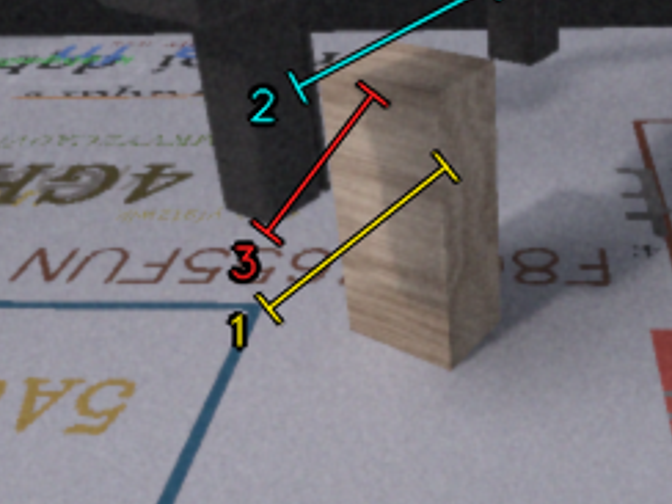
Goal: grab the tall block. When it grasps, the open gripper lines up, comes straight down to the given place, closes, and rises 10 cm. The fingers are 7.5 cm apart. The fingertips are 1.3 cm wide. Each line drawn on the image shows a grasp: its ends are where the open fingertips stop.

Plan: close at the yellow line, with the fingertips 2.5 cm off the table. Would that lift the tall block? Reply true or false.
true
